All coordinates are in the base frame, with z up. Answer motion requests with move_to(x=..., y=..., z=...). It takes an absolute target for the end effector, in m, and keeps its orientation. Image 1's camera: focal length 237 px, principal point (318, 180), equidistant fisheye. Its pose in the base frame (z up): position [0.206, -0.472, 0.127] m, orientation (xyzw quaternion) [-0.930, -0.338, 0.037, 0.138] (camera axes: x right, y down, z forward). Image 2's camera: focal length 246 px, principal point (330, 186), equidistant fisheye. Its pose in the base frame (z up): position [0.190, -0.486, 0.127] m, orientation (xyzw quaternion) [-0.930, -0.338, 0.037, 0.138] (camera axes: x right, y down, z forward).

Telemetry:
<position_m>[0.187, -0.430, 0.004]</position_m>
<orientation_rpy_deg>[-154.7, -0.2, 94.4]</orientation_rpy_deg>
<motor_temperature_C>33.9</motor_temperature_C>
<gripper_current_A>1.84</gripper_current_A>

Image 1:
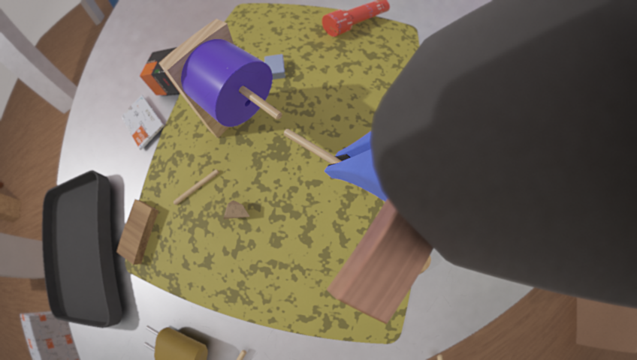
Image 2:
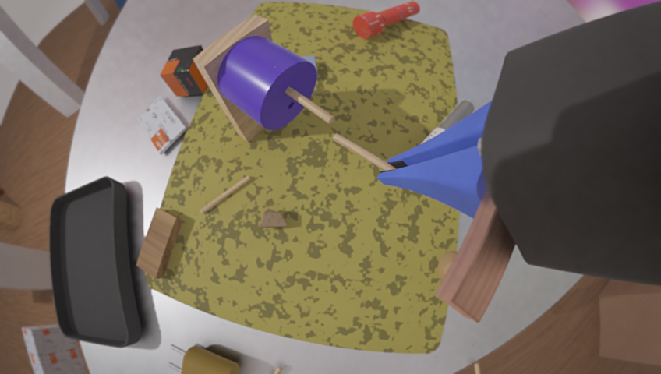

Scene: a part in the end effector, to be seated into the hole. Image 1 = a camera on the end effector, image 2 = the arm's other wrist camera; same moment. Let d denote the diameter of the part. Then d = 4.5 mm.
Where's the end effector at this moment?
[0.187, -0.430, 0.004]
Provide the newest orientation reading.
[-154.7, -0.2, 94.4]
